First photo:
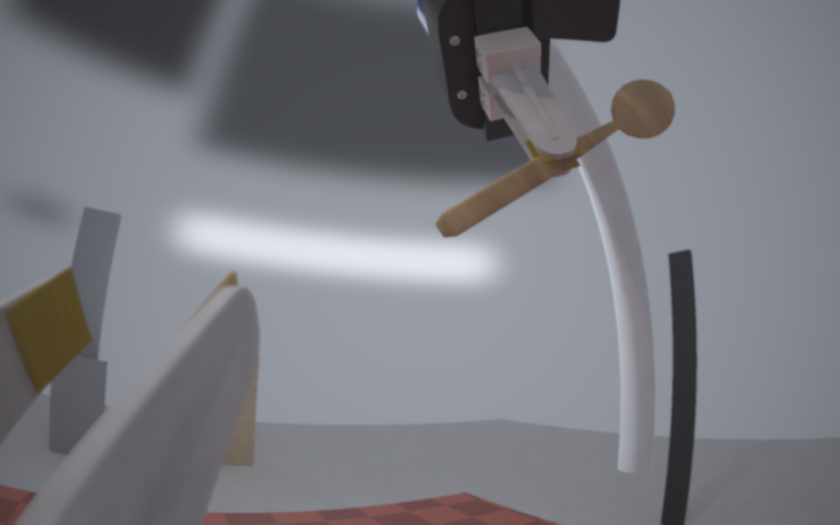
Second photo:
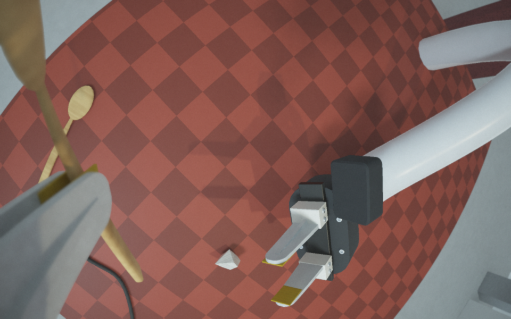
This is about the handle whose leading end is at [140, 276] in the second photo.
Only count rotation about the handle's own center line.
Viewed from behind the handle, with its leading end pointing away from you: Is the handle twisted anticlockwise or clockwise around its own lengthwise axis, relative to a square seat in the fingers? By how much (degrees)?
27° anticlockwise

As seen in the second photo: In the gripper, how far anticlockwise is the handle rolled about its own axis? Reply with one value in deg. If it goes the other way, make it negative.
27

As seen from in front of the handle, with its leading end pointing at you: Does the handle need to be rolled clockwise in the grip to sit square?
no

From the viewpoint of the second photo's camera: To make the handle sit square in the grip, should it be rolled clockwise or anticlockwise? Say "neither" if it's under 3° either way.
clockwise
